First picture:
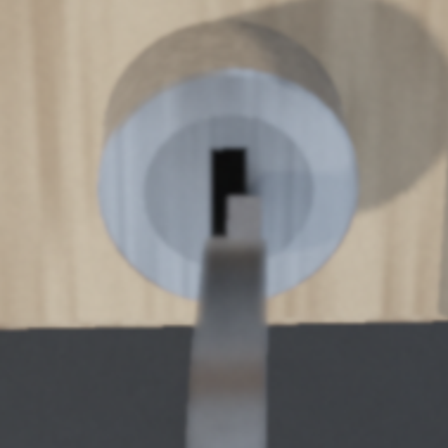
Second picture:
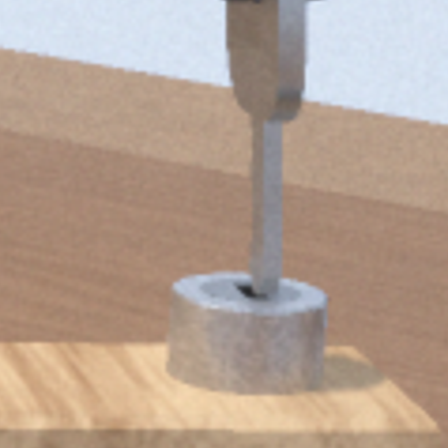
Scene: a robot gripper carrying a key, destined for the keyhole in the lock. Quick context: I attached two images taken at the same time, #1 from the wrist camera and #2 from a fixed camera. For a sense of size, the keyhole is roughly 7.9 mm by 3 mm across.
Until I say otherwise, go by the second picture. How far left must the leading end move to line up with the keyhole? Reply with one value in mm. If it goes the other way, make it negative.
2.0
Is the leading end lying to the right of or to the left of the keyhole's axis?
right
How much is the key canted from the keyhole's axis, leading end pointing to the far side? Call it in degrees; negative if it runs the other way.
-1
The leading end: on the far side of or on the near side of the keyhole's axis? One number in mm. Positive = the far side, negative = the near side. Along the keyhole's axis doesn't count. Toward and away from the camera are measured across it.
-2.0
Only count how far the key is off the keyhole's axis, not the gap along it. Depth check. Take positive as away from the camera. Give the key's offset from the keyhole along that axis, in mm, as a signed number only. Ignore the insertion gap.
-2.0
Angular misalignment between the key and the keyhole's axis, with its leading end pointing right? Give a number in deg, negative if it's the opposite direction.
4
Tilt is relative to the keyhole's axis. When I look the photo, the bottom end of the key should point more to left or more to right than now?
left
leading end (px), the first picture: (246, 222)
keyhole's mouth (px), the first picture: (228, 193)
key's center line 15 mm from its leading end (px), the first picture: (241, 316)
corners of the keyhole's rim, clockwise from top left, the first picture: (209, 147), (248, 146), (247, 237), (209, 238)
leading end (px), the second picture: (265, 294)
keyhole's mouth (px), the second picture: (250, 291)
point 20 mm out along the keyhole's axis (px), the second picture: (261, 141)
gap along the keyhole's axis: 0.3 mm
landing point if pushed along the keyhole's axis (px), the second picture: (265, 296)
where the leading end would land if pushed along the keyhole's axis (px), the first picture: (245, 220)
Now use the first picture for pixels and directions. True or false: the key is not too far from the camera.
False
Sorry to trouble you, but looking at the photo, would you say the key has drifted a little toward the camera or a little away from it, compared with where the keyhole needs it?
away
